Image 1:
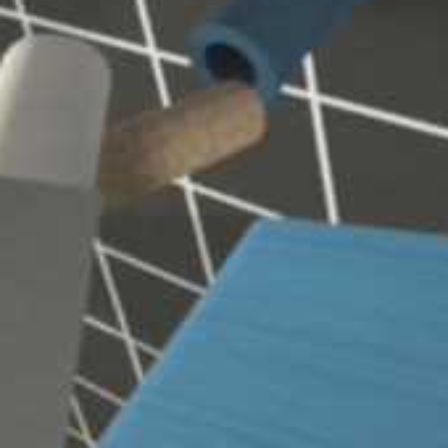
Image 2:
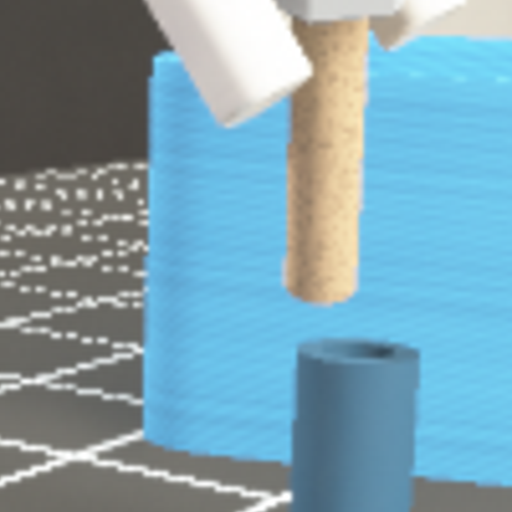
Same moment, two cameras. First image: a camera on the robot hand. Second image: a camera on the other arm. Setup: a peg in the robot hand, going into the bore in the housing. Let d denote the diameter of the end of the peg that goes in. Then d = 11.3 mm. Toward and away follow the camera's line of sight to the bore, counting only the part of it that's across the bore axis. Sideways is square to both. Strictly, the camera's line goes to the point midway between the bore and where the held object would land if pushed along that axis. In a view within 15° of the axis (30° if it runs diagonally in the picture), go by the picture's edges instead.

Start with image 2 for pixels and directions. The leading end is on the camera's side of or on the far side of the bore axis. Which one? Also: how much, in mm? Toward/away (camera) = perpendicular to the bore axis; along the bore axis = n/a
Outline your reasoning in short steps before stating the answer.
Image 2: leading end at (320, 285), bore at (358, 350)
Image 1: leading end at (240, 112), bore at (230, 67)
Let g be the gap along the axis, d the offset away from image 2's camera, and s the offset to the right in image 2
s ≈ -6.6 mm
In image 2 it looks 10.0 mm out along the axis: 0.98 g + 0.2 d = 10.0
In image 1 it looks 6.4 mm across the axis (right is positive): 0.92 d - 0.39 s = 6.4
Solving: g = 9.4 mm, d = 4.2 mm
Final answer: far side, 4.2 mm
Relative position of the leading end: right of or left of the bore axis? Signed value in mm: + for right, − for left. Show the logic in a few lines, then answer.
Leading end at (320, 285), bore at (358, 350)
Gap along the axis ≈ 9.3 mm
Pushed straight in, it lands at (317, 343)
Its miss has a component of 41.4 px left
Scale that way ≈ 6.32 px/mm
Offset = 41.4 / 6.32 = 6.6 mm
Final answer: -6.6
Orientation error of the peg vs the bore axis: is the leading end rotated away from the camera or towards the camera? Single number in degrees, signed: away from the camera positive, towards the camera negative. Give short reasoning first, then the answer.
If it were straight, the peg would be seen about 80° from end-on
It's seen about 58° from end-on
Its back end leans 80 - 58 = 22° towards the camera, so its leading end points away from the camera
Final answer: 22
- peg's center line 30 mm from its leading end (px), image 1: (109, 169)
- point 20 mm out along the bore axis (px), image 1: (169, 137)
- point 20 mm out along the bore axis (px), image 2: (365, 224)
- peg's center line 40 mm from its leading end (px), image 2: (328, 51)
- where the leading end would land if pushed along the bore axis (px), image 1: (266, 79)
